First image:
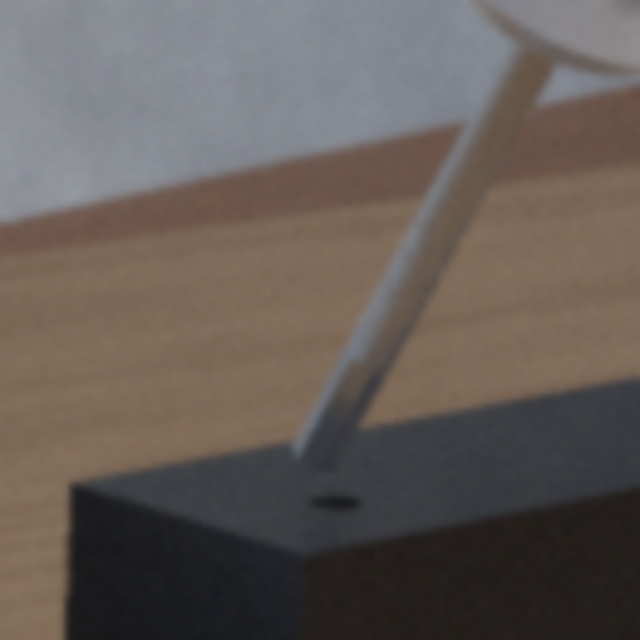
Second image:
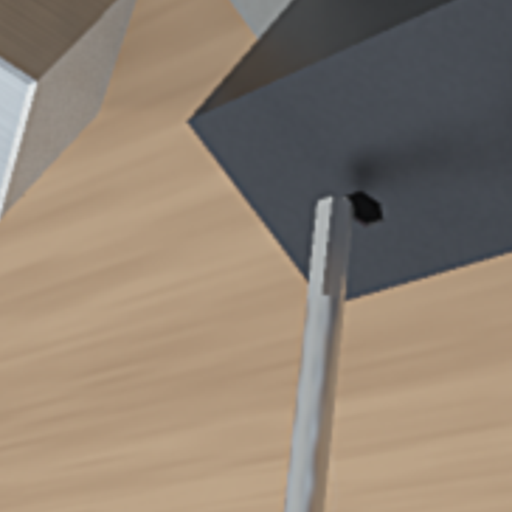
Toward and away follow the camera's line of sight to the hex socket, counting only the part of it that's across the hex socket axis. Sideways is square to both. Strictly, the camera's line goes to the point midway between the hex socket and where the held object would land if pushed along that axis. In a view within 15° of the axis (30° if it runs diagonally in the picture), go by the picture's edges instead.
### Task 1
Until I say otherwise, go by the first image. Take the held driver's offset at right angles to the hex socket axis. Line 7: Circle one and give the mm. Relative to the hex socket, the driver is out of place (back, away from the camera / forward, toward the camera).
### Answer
Back, away from the camera, 2 mm
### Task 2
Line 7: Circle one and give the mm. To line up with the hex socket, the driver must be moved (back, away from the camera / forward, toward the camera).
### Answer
Forward, toward the camera, 2 mm
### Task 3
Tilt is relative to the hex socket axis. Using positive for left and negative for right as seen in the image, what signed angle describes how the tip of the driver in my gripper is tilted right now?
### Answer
21.2°
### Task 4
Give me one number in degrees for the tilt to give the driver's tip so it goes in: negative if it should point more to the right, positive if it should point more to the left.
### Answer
-21.2°
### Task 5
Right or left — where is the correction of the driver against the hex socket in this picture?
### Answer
Right
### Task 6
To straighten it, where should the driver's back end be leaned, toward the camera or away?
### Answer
It should be leaned away from the camera.
